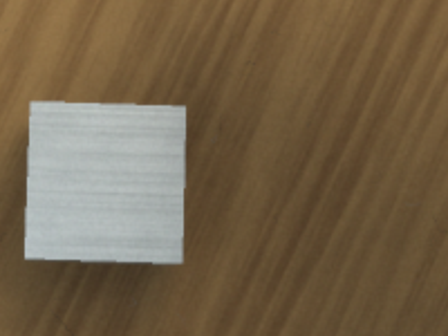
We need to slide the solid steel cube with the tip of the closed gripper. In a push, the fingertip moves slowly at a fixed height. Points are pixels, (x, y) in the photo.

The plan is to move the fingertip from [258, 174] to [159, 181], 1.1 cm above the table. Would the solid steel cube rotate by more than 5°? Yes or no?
No
